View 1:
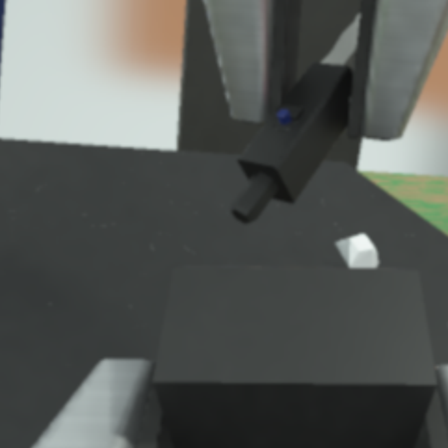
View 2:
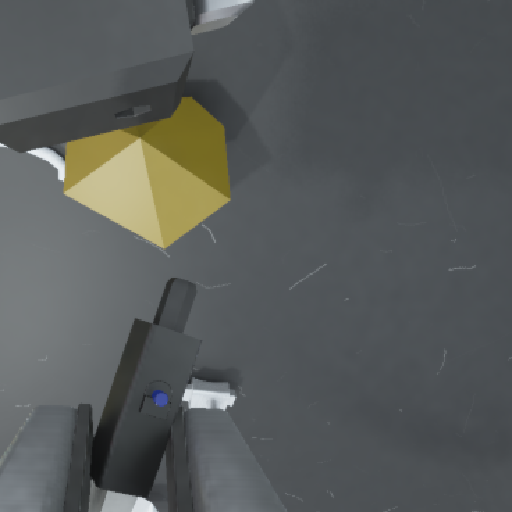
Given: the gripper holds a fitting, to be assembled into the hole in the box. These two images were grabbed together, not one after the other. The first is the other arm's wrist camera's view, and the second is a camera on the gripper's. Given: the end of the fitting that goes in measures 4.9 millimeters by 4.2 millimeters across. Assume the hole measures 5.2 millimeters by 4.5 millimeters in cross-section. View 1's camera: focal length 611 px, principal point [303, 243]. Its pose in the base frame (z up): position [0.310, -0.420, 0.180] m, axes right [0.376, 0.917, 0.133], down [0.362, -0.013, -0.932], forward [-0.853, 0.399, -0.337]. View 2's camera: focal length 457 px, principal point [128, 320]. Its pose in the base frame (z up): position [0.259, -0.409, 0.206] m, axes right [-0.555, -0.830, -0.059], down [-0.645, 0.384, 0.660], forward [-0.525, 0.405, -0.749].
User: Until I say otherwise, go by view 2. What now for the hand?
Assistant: Swing the fitting's rear end 29.4° to the right and 15.7° away from the viewer, pivoting on its tip. Roll it 19.6° anticlockwise, as seen from its rear end. Move the fitting 2.4 mm to the left and 6.7 mm toward the viewer. Then push it straight in.
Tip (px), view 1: [240, 217]
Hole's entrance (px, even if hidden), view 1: [245, 314]
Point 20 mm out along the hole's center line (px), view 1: [253, 203]
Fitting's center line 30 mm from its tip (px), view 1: [331, 92]
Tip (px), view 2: [183, 280]
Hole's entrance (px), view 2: [133, 112]
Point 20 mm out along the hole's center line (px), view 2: [163, 264]
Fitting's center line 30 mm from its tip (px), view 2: [120, 466]
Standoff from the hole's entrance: 23.7 mm
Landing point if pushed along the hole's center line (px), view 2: [153, 118]
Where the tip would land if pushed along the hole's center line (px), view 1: [228, 343]
